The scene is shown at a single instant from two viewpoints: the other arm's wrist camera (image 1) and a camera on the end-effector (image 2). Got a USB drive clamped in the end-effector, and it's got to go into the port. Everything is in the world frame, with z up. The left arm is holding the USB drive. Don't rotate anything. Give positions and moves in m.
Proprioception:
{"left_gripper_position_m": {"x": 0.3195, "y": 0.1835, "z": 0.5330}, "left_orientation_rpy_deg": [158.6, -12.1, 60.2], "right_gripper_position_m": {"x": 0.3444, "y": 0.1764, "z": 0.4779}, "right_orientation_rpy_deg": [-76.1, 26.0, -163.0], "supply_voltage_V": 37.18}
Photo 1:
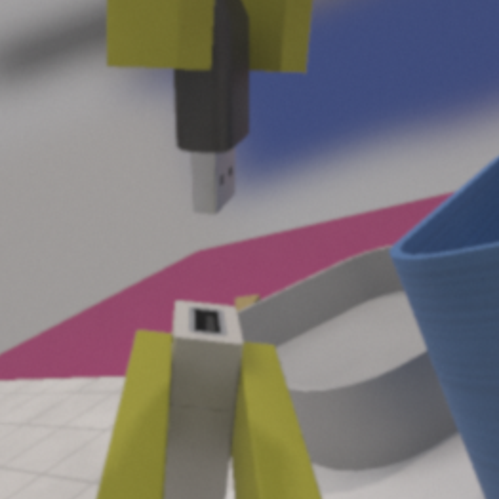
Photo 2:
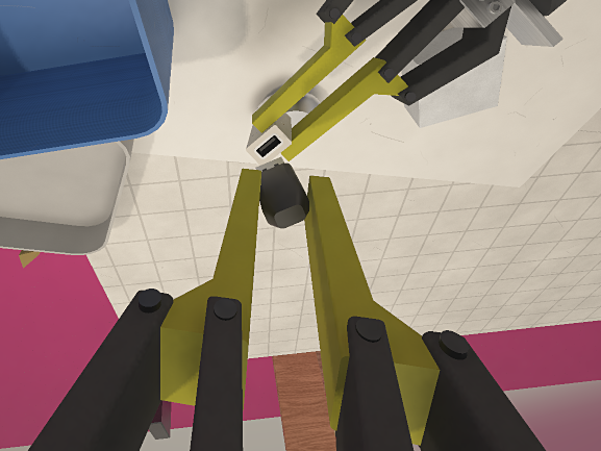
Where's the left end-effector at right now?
{"x": 0.3195, "y": 0.1835, "z": 0.5330}
